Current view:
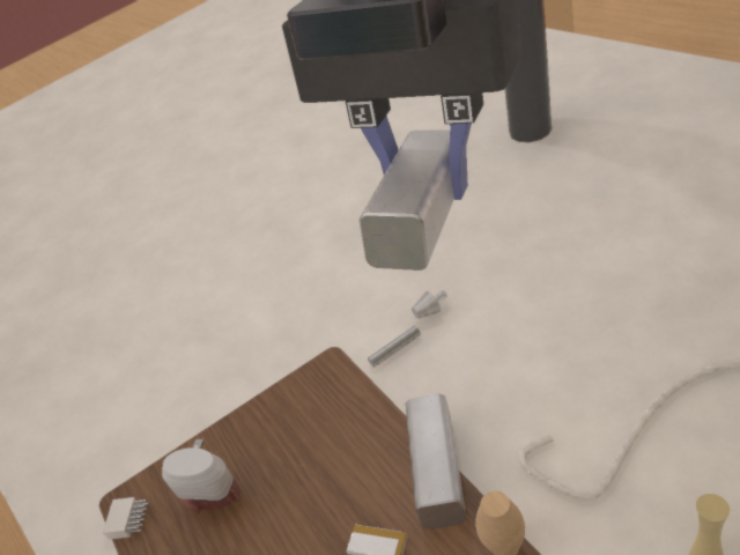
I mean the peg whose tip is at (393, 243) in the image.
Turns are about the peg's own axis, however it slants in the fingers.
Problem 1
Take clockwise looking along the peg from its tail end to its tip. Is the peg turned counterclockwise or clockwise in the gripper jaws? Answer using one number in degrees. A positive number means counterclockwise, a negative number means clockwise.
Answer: +3

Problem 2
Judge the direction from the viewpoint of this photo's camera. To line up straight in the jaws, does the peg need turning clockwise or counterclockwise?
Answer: Counterclockwise
